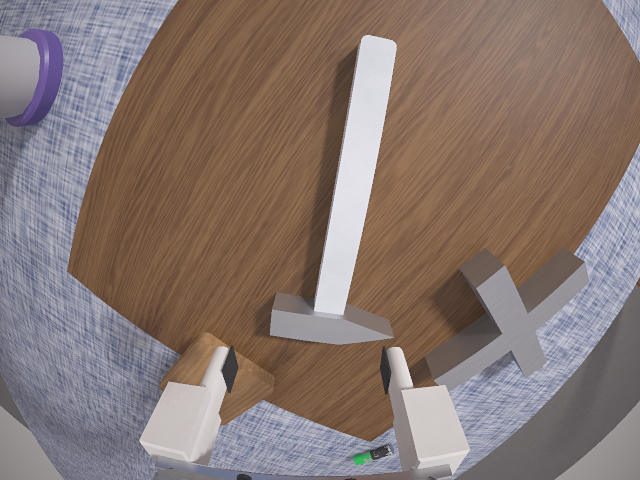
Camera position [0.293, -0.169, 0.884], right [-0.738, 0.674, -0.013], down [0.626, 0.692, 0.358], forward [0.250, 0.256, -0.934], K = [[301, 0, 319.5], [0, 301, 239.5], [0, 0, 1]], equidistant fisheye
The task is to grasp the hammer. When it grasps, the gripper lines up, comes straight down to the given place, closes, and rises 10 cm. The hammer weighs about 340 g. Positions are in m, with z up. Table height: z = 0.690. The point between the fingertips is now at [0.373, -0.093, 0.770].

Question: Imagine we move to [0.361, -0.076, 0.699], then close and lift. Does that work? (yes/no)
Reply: no

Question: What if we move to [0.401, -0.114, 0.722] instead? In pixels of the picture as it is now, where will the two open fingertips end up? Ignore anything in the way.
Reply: [205, 309] and [315, 311]

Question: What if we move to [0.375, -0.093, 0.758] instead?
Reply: [238, 345] and [374, 345]

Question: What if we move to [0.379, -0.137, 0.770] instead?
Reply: [166, 309] and [315, 314]
